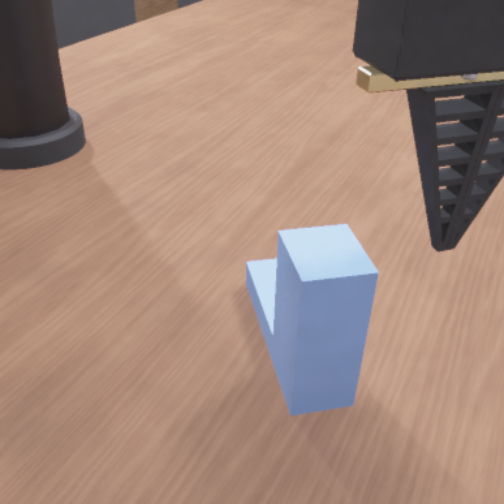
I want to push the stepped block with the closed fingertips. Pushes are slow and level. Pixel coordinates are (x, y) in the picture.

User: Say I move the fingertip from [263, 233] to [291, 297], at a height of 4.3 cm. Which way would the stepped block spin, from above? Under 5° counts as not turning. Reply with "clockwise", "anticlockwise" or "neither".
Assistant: anticlockwise
